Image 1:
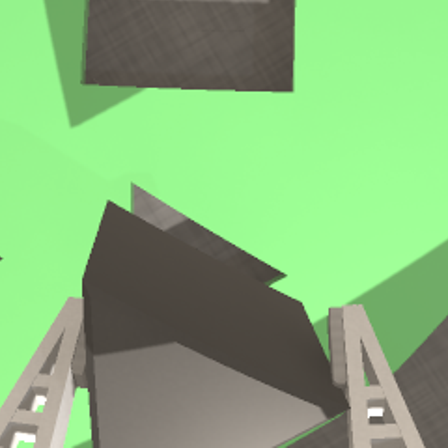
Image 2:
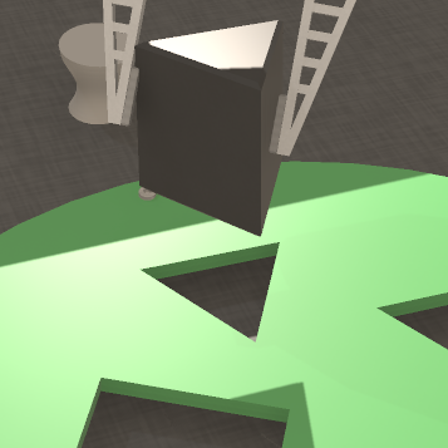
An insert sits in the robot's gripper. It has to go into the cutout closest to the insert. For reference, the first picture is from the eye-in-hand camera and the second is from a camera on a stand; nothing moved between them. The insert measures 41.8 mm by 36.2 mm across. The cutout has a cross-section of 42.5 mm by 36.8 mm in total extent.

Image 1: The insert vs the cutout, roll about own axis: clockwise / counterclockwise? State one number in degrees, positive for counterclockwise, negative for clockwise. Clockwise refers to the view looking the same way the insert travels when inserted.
1
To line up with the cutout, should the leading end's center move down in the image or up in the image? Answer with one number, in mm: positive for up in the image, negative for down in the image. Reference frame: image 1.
-1
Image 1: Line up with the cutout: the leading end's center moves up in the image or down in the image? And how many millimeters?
1 mm down
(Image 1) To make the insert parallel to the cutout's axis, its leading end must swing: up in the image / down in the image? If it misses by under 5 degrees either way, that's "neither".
Down
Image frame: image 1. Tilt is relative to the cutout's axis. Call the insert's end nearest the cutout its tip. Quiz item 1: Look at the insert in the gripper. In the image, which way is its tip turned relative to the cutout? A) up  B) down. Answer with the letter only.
A
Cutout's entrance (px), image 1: (182, 273)
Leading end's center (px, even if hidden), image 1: (174, 302)
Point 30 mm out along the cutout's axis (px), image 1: (171, 305)
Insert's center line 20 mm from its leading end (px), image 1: (175, 347)
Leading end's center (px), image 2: (227, 196)
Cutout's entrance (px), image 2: (225, 283)
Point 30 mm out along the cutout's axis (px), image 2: (230, 200)
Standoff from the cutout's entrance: 32 mm
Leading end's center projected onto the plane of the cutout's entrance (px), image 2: (221, 285)
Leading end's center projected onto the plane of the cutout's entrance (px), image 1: (185, 268)
